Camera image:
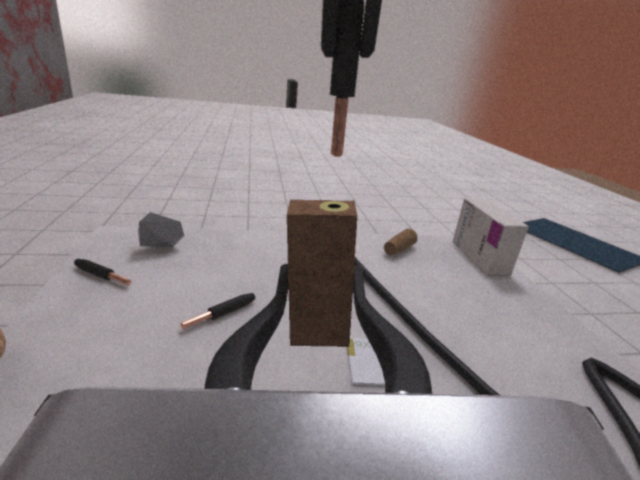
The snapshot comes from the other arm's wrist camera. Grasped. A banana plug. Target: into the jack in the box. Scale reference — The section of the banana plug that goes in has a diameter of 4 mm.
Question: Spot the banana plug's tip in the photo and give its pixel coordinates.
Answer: [336, 155]
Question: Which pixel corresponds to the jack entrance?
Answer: [334, 206]
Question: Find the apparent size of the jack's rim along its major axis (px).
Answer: 14 px
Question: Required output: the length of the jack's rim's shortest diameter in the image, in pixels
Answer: 5 px
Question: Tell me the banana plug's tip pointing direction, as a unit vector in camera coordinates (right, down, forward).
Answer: [-0.07, 0.90, 0.43]
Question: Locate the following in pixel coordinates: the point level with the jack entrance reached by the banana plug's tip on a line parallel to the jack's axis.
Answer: [334, 206]
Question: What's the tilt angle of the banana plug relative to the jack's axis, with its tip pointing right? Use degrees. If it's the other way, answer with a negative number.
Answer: -3
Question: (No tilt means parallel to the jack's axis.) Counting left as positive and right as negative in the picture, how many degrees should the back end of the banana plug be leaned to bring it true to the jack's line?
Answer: 3°
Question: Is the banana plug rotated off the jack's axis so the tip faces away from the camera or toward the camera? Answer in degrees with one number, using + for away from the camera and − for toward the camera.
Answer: 0
